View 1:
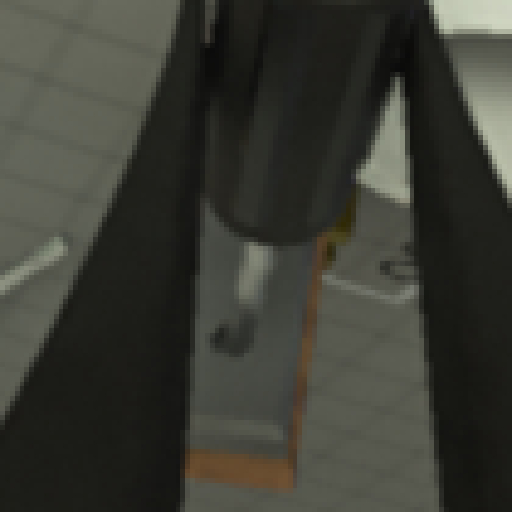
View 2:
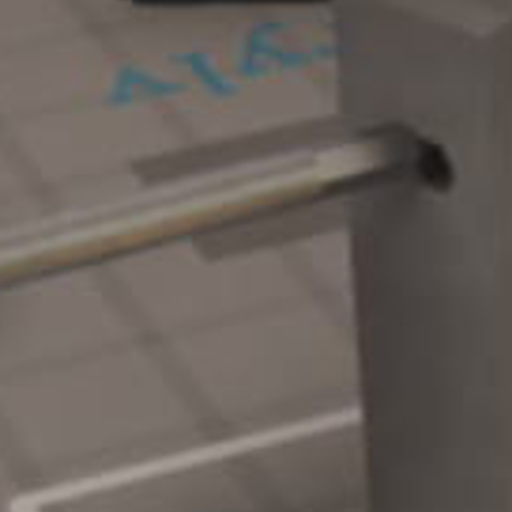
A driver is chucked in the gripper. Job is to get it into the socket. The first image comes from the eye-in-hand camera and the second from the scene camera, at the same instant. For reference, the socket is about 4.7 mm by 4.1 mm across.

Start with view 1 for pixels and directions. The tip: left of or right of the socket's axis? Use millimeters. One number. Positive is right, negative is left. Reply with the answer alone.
1.7

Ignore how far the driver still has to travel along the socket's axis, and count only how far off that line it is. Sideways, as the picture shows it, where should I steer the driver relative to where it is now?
Further left

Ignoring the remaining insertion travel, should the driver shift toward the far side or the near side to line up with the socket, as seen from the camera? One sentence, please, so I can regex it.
It should shift toward the far side.

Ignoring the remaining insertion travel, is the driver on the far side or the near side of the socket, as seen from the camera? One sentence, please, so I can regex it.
It is on the near side.

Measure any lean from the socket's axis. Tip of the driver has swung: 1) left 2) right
1

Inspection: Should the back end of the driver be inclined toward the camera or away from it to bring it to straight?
The back end should be inclined 8° away from the camera.

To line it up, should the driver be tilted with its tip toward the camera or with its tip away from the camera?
Tilt it 8° with its tip toward the camera.

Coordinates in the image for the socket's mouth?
[225, 337]

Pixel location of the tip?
[236, 346]

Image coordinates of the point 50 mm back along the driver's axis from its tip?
[264, 228]

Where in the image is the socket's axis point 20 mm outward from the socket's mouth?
[220, 278]

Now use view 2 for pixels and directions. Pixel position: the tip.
[405, 147]

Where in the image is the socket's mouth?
[429, 168]

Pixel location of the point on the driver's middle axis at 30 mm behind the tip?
[84, 235]

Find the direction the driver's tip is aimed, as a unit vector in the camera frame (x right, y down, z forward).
[0.76, -0.24, 0.60]

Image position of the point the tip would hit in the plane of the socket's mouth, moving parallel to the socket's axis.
[409, 145]

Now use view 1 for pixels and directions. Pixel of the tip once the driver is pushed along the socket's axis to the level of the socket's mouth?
[236, 347]

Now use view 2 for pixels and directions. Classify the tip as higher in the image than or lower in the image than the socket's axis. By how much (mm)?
higher, 2.3 mm

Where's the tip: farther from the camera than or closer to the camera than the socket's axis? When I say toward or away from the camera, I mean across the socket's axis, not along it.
farther

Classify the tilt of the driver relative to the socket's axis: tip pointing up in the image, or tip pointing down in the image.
down
